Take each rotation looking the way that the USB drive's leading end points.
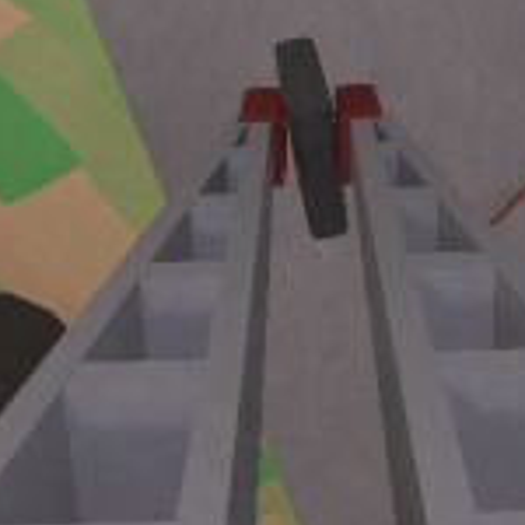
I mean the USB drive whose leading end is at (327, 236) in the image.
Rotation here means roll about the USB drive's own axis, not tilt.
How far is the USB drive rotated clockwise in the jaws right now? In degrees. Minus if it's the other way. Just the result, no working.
-9
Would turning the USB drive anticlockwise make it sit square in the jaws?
no
